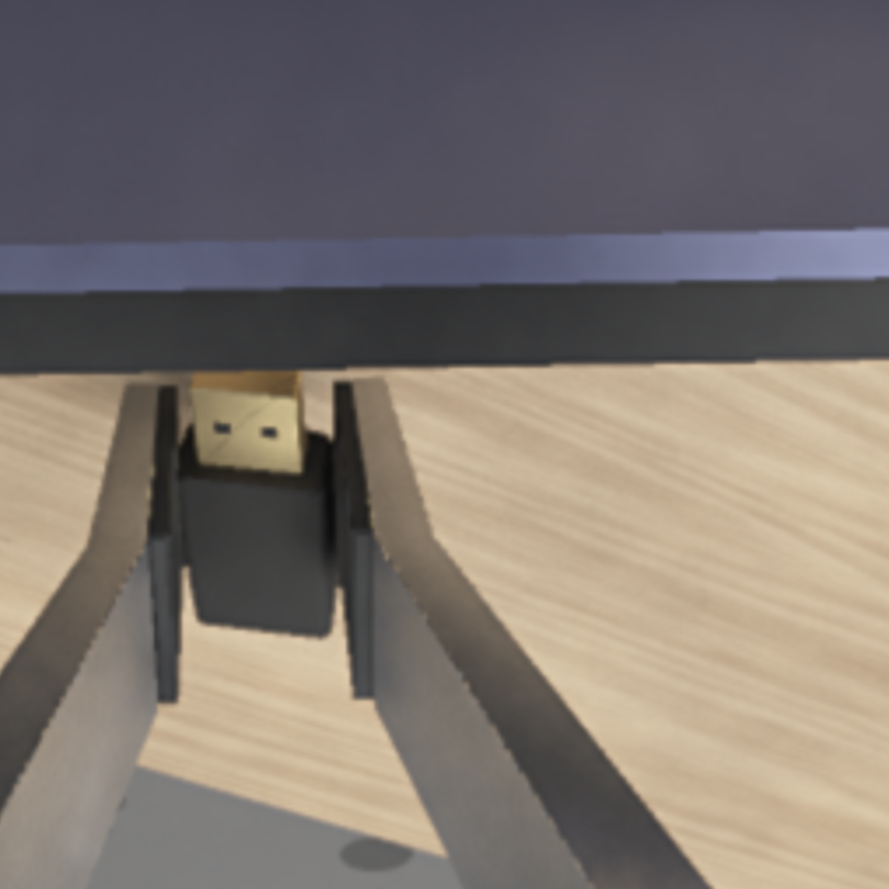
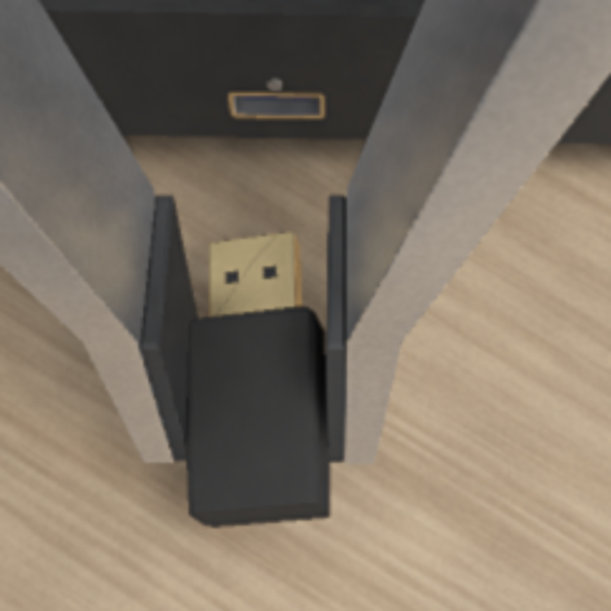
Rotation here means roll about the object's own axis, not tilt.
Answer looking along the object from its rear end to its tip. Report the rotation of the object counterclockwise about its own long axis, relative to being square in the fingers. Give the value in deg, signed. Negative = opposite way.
11

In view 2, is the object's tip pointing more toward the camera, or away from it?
Away
